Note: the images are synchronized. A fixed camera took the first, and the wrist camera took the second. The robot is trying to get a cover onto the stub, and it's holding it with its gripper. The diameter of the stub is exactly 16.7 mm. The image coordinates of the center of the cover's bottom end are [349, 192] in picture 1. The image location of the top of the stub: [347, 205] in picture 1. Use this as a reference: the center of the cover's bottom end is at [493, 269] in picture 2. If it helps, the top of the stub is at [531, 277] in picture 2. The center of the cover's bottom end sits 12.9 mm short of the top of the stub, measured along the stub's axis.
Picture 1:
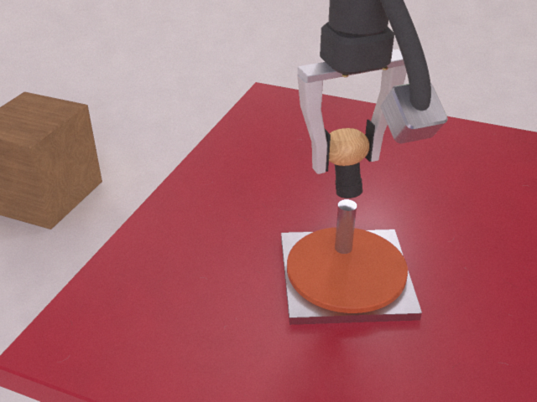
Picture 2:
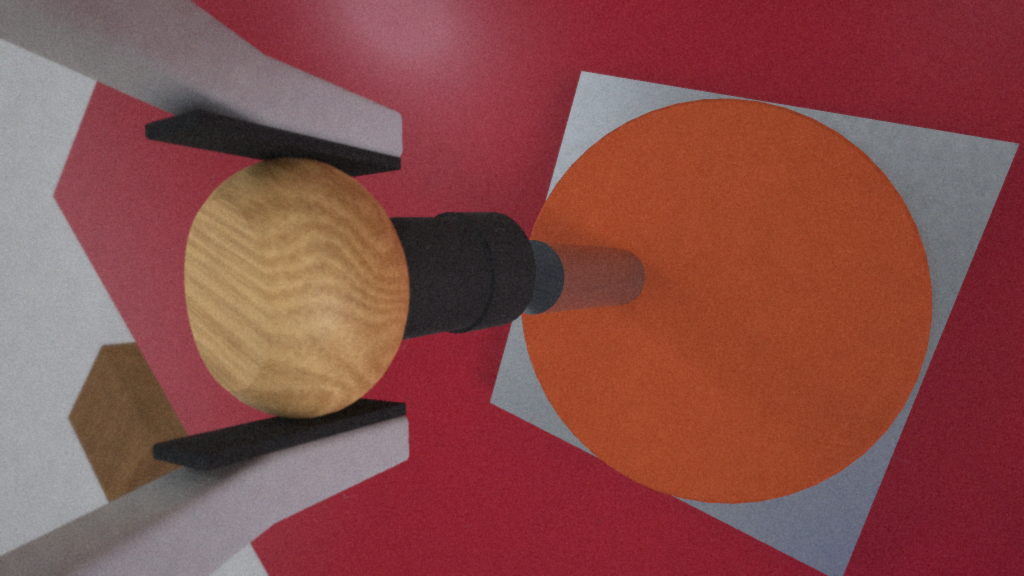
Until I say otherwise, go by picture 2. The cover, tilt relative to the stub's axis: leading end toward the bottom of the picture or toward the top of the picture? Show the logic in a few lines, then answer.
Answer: Leading end at [493, 269]
50 mm back along its center line: [261, 292]
If it were straight, that would be at [296, 265]
The difference has a component of 27.1 px toward the bottom of the picture
At about 6.91 px/mm, that's 27.1 / 6.91 = 3.9 mm
Its rear end leans asin(3.9 / 50) = 4° that way, so its leading end points toward the top of the picture
Answer: Up
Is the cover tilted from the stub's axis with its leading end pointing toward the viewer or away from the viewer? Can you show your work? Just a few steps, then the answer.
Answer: If it were straight, the cover would be seen about 33° from end-on
It's seen about 44° from end-on
Its rear end leans 44 - 33 = 11° away from the viewer, so its leading end points toward the viewer
Answer: Toward
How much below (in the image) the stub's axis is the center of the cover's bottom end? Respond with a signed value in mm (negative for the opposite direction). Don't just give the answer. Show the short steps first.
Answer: Leading end at [493, 269], stub at [531, 277]
Gap along the axis ≈ 12.9 mm
Pushed straight on, it lands at [524, 269]
Its miss has a component of 7.7 px toward the top of the picture
Scale that way ≈ 4.45 px/mm
Offset = 7.7 / 4.45 = 1.7 mm
Answer: -1.7
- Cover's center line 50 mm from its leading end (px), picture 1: [345, 140]
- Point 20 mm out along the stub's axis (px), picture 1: [349, 187]
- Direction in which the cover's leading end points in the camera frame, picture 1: [0.13, 0.87, 0.47]
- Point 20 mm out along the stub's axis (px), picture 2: [480, 277]
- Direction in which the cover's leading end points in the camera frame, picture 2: [0.67, -0.09, 0.74]
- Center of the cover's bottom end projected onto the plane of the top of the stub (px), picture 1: [348, 203]
